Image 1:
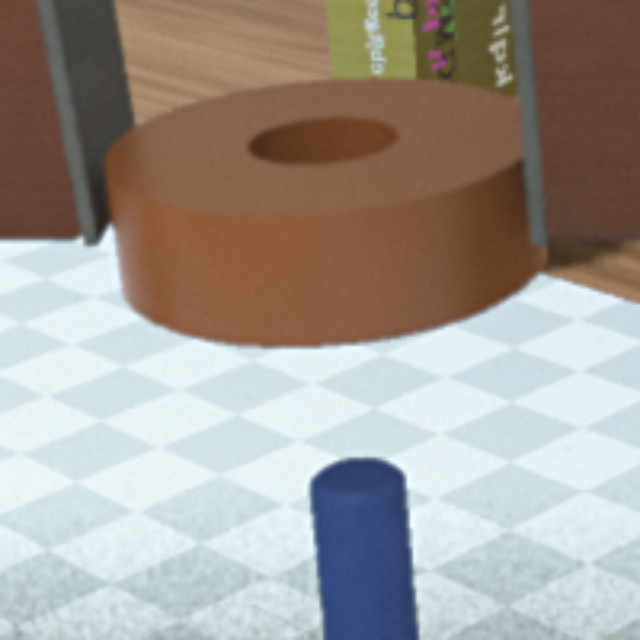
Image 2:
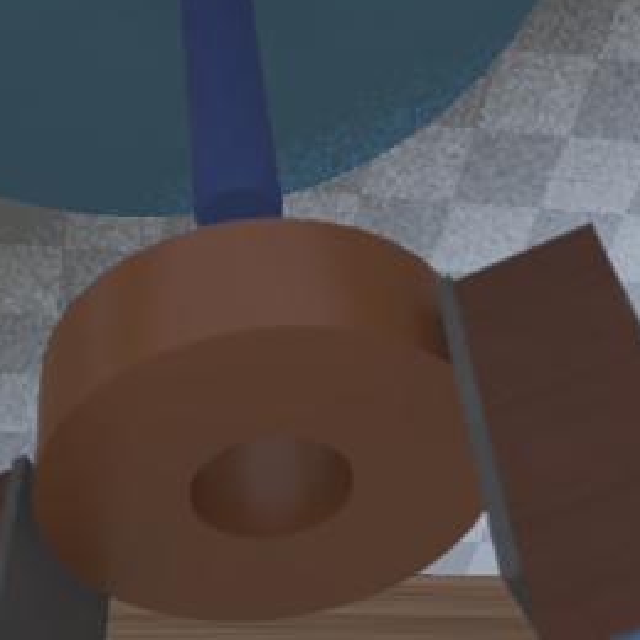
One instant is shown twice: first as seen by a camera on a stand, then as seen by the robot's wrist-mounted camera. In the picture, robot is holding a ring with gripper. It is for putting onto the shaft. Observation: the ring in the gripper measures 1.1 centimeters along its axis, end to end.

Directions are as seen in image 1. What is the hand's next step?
It's lined up and straight, so guide it straight on.
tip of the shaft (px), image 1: (356, 474)
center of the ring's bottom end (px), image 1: (334, 266)
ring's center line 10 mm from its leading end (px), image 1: (324, 153)
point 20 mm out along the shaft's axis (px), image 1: (337, 260)
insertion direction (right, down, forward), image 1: [0.06, 0.92, 0.38]
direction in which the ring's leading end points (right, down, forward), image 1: [0.06, 0.92, 0.38]
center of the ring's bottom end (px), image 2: (259, 374)
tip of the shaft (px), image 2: (239, 216)
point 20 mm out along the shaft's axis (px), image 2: (257, 381)
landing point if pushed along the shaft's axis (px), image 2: (241, 214)
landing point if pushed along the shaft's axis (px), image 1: (353, 474)
